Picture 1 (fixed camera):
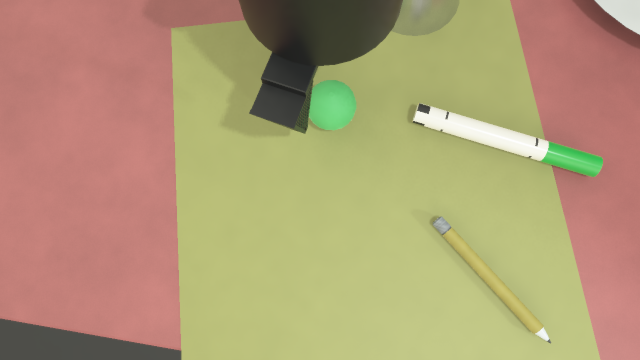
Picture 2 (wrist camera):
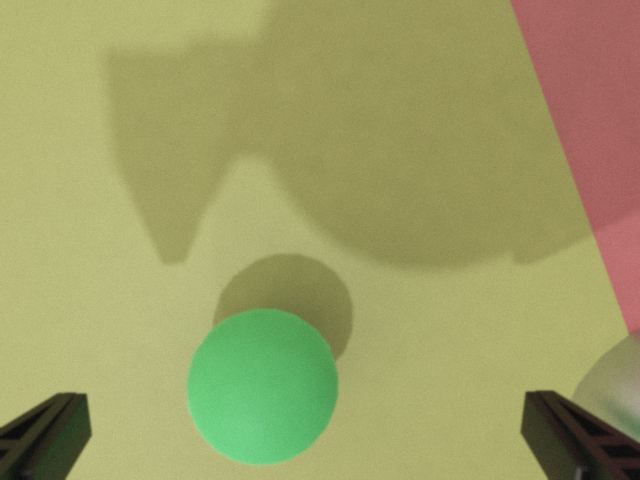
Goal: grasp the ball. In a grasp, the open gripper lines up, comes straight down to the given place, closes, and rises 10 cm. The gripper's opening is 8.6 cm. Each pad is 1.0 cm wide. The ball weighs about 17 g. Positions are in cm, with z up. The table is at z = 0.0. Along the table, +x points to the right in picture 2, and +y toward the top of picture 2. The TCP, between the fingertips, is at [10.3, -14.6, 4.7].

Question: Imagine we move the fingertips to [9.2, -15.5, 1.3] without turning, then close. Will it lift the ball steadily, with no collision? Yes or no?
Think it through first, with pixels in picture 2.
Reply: Open fingertips: [101, 368] and [428, 367]
Their height above the table: 1.3 cm
Way in: clear.
The fingers overlap it by 2.5 cm from their tips.
Width at the pads: 3.7 cm
Once gripped, the pads press on it head-on.
Weight: about 17 g
Center of mass: [263, 384], 0.1 cm horizontally from the middle of where it's gripped
The pads can hold that.
Answer: Yes

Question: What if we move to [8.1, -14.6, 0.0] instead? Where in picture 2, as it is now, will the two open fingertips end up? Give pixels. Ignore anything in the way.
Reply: [74, 316] and [383, 316]
